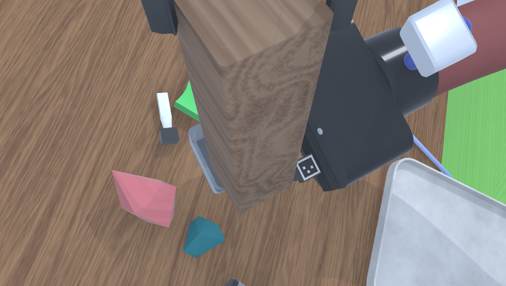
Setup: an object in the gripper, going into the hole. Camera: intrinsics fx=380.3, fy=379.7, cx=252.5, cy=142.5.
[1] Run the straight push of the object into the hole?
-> No. Tilt the object's rear end 7.8° right and 19.1° down in the image, pivoting on its tip. Roll it 2.7° clockwise, as seen from its rear end. Shift the object 10 mm left and 21 mm up in the image. Then slide it straight in.

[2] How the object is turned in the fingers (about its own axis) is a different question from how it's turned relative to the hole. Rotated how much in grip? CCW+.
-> +29.7°

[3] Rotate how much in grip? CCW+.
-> -29.7°

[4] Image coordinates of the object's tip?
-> (251, 174)

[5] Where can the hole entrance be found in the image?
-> (234, 146)

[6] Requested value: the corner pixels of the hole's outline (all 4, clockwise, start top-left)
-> (191, 131), (249, 104), (277, 161), (219, 190)

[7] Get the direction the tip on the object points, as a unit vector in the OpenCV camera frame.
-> [0.00, 0.45, 0.89]

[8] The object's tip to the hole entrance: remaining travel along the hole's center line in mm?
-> Can't tell exactly when looking along the axis: roughly 1 to 29 mm. A look from the side would settle it.

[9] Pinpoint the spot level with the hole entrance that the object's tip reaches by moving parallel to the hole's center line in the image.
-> (248, 176)

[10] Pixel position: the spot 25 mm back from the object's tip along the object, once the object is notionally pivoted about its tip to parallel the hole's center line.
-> (256, 172)

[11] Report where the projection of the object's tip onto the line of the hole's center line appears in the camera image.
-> (236, 143)
